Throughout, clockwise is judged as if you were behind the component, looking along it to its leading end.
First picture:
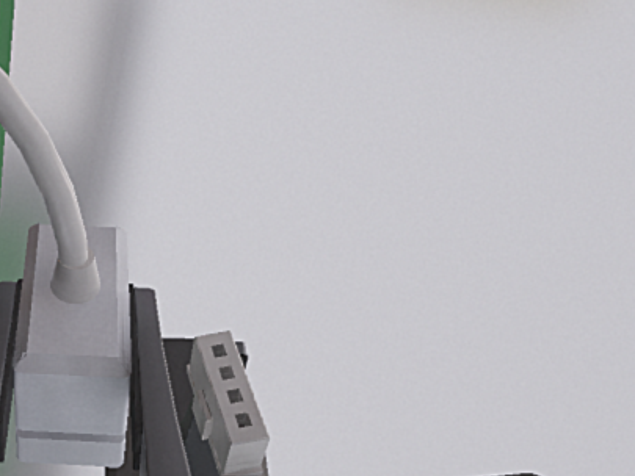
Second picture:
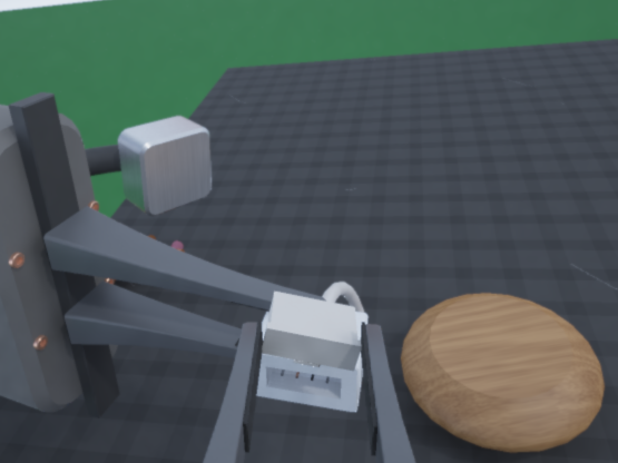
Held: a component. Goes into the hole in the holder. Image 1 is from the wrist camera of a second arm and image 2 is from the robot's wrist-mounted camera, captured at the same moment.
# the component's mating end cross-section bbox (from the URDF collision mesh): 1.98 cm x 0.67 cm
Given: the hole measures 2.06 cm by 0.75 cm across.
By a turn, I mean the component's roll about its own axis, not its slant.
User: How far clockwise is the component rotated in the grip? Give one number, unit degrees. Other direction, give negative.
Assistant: +13
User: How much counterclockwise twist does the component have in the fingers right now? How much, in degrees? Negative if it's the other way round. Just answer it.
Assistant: -13
